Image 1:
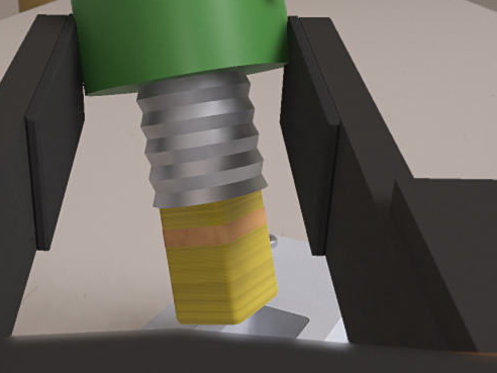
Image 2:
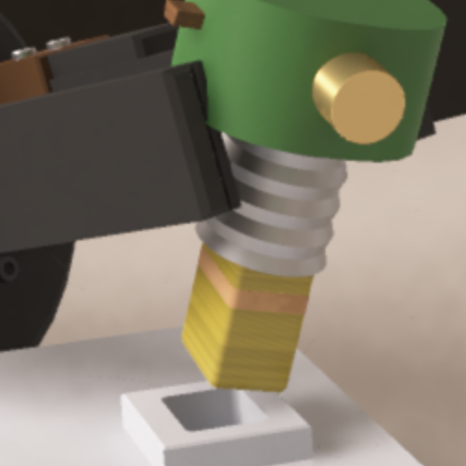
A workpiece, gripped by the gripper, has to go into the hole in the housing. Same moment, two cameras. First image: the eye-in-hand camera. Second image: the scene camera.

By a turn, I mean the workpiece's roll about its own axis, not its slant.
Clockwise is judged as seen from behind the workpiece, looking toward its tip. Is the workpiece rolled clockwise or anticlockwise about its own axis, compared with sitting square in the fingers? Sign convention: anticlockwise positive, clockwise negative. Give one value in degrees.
-30
